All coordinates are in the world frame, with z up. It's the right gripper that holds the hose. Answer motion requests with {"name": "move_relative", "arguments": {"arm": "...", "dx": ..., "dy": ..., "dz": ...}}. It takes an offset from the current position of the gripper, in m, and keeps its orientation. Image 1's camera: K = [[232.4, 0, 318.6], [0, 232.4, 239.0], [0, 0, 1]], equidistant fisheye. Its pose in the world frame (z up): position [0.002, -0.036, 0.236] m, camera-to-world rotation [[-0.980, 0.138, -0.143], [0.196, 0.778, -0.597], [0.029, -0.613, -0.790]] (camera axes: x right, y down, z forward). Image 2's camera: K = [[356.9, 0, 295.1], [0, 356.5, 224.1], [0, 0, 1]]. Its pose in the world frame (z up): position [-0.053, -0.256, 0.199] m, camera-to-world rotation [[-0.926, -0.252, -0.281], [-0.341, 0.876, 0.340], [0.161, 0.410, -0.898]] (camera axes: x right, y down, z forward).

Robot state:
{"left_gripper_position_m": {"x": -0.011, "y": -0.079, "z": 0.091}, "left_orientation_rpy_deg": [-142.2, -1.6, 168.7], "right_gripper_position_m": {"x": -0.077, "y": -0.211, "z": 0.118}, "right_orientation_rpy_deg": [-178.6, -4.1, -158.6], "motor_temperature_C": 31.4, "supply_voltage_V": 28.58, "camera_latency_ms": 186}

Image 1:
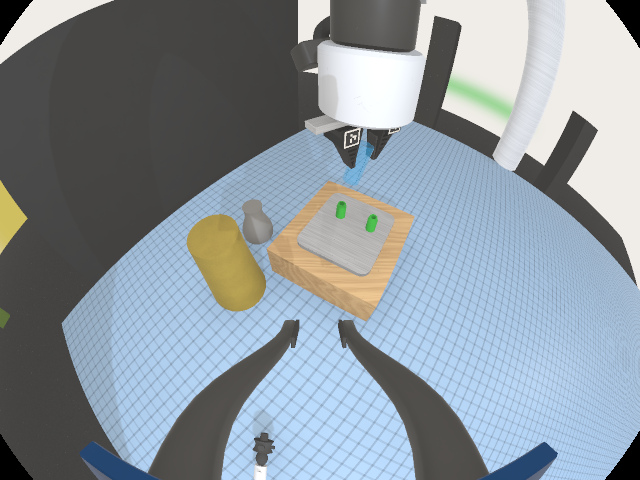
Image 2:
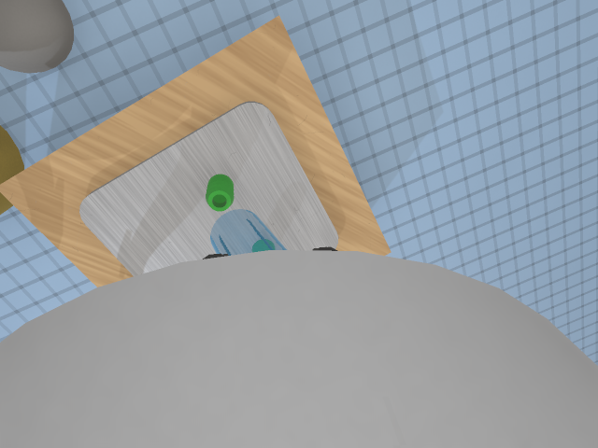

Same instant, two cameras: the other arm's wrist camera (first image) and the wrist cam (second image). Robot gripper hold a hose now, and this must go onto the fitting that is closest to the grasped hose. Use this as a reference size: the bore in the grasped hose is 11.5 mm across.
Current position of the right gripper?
{"x": -0.077, "y": -0.211, "z": 0.118}
